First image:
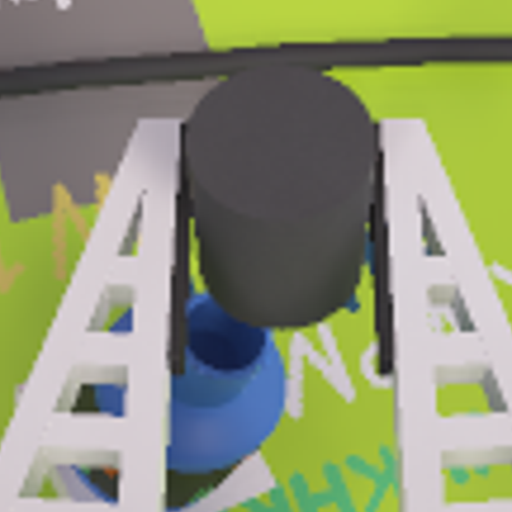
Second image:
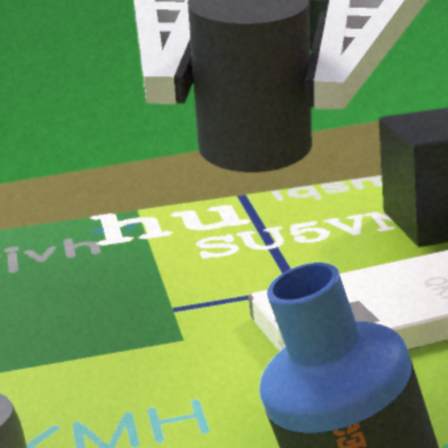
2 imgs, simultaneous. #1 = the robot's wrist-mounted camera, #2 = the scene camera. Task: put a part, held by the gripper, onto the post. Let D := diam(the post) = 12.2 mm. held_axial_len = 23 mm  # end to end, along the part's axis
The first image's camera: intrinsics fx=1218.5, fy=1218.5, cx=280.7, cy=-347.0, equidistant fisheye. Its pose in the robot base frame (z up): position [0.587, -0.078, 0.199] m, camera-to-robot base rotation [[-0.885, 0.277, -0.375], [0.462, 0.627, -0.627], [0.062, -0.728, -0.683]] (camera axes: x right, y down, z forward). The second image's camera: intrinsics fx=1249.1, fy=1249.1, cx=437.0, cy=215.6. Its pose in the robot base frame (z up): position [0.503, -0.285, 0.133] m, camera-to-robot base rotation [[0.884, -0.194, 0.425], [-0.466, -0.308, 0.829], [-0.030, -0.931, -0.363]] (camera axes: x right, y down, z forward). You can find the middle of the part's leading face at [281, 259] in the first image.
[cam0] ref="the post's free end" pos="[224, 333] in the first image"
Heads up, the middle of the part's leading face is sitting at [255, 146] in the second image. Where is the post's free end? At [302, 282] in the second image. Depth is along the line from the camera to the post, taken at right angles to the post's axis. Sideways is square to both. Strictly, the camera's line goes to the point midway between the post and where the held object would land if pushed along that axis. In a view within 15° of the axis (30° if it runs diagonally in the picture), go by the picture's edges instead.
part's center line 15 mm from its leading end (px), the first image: [281, 187]
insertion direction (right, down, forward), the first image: [-0.28, 0.77, 0.57]
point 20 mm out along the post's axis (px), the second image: [264, 173]
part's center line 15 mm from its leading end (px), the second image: [251, 54]
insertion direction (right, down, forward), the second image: [0.24, 0.86, 0.46]
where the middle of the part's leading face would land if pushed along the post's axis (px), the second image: [302, 280]
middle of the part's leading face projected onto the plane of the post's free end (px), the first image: [224, 338]
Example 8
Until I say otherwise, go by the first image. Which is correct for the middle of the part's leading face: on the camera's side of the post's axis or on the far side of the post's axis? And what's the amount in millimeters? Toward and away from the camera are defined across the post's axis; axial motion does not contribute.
1 mm to the camera's side
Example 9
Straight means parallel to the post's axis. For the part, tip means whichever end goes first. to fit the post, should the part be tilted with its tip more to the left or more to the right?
left
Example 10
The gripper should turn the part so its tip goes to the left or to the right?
So the tip goes to the left.
